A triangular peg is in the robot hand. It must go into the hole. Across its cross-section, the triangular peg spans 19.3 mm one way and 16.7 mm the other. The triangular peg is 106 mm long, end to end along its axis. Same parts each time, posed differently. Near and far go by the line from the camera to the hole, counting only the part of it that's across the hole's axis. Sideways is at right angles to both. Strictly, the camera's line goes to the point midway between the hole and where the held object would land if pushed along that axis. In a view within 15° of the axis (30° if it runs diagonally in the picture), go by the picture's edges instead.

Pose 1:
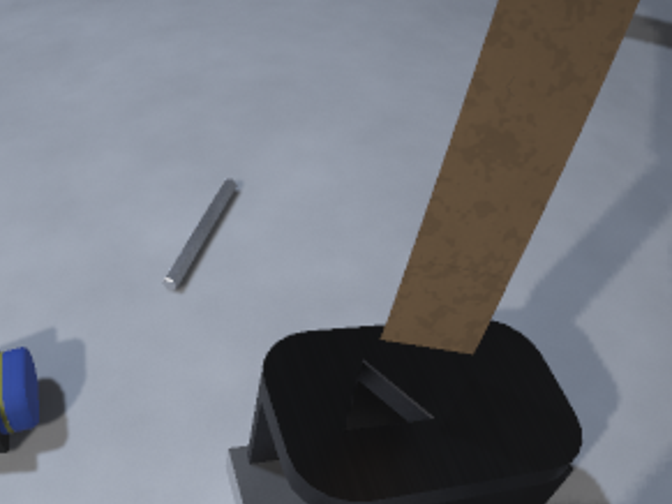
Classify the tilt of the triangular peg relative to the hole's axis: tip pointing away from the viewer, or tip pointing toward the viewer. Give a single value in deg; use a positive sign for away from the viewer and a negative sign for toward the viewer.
0
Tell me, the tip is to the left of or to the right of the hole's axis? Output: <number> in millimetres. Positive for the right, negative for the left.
2.7

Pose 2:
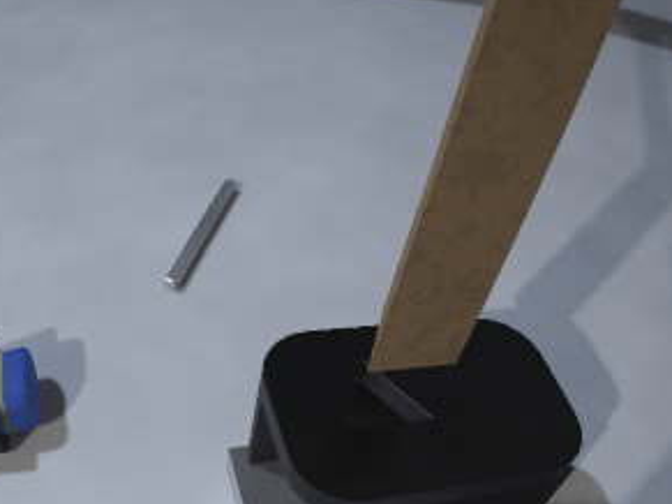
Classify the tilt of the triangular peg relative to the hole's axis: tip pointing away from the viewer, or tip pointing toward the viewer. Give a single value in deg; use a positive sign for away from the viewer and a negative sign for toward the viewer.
0
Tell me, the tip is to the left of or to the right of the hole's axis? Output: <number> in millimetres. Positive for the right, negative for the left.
0.0

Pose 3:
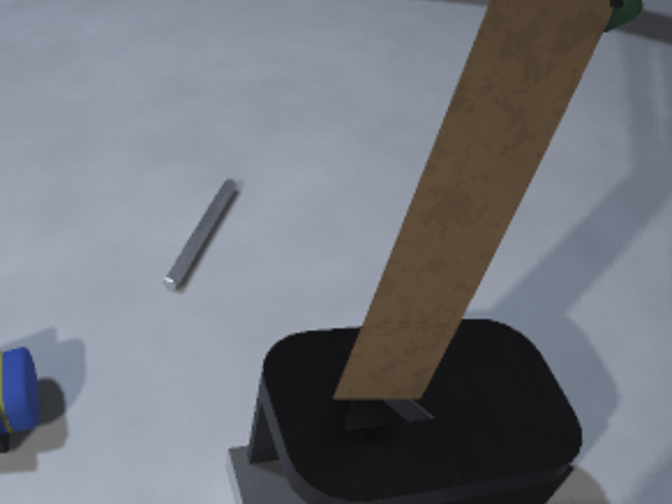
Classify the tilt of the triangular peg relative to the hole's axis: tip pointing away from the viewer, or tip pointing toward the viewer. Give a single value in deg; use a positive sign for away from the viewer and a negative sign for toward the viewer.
-5
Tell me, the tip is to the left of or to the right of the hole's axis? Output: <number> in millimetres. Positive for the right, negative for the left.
-3.8
